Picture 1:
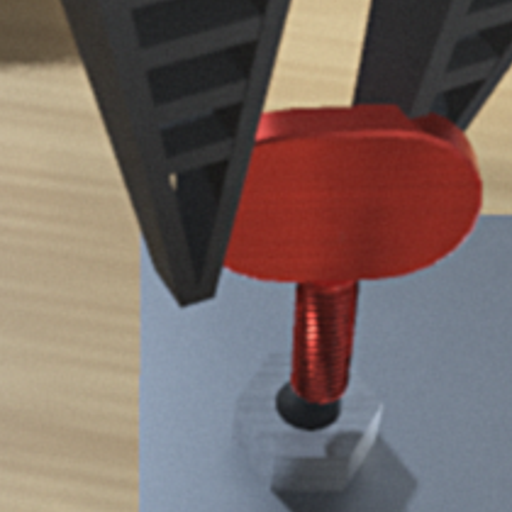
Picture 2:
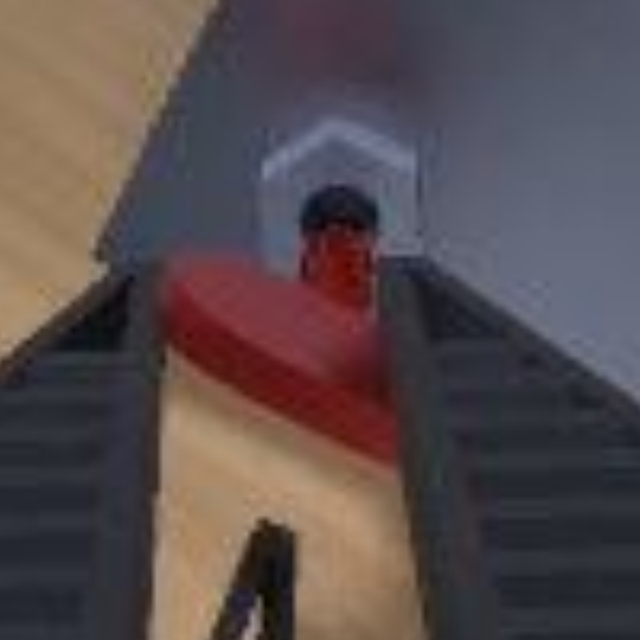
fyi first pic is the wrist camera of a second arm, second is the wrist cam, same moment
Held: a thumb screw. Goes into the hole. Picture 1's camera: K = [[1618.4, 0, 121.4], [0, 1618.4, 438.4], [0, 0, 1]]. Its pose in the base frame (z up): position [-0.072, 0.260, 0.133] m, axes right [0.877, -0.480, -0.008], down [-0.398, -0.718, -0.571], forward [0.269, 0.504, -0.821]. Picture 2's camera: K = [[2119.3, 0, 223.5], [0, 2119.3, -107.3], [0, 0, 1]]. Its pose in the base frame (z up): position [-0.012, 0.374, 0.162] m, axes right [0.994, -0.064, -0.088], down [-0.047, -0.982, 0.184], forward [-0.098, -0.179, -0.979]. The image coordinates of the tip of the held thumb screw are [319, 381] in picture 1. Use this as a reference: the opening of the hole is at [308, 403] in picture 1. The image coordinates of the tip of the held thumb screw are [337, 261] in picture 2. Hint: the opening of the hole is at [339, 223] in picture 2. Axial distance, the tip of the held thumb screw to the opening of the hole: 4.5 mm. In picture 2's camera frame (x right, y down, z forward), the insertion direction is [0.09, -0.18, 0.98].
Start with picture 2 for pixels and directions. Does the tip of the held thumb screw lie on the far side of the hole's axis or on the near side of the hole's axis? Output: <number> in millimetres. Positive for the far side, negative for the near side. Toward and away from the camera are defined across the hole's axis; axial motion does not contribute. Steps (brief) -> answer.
Picture 2: leading end at [337, 261], hole at [339, 223]
Picture 1: leading end at [319, 381], hole at [308, 403]
Let g be the gap along the axis, d the offset away from picture 2's camera, and s the offset to the right in picture 2
s ≈ 0.1 mm
In picture 2 it looks 2.5 mm out along the axis: 0.34 g + 0.94 d = 2.5
In picture 1 it looks 1.9 mm out along the axis: 0.6 g - 0.69 d + 0.41 s = 1.9
Solving: g = 4.3 mm, d = 1.1 mm
=> 1.1
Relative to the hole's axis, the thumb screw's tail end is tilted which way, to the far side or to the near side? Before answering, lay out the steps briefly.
Leading end at [337, 261]
20 mm back along its center line: [323, 358]
If it were straight, that would be at [325, 381]
The difference has a component of 22.9 px to the near side
At about 15.96 px/mm, that's 22.9 / 15.96 = 1.4 mm
Its tail end leans asin(1.4 / 20) = 4° that way, so its leading end points to the far side
=> Near side
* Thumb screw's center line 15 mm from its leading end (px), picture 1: [330, 253]
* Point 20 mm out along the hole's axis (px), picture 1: [331, 247]
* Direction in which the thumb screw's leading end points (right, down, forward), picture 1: [0.04, 0.62, 0.78]
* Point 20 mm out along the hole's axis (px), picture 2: [328, 334]
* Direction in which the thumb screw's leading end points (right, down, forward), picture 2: [0.09, -0.11, 0.99]
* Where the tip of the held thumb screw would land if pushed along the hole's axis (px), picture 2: [339, 238]
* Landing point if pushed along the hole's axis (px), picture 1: [314, 413]
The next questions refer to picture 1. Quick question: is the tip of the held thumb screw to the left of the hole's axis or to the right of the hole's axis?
Right
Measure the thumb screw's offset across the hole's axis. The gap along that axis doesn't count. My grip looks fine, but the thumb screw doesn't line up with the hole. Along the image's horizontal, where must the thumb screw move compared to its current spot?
To the left of it.
